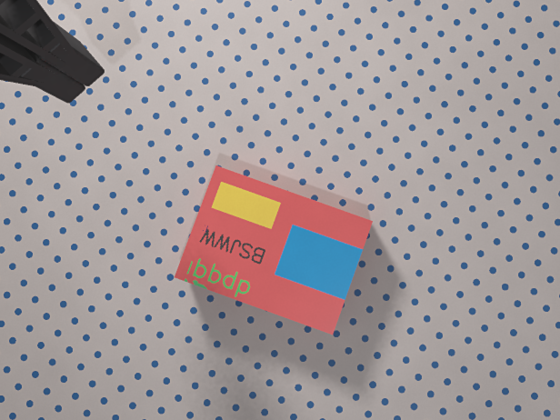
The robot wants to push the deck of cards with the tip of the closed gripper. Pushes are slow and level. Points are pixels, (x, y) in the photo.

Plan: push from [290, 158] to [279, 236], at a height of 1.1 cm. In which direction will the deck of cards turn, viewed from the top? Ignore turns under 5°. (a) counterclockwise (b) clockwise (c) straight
c
